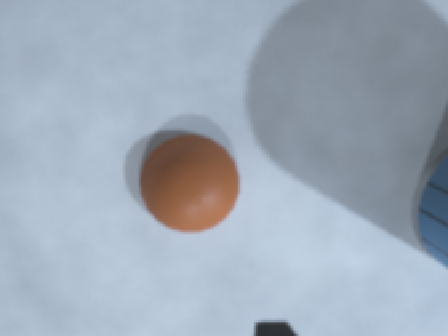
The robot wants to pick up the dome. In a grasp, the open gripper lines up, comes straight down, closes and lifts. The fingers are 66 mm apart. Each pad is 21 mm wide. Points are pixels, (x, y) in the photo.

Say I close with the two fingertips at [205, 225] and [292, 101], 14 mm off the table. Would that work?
No
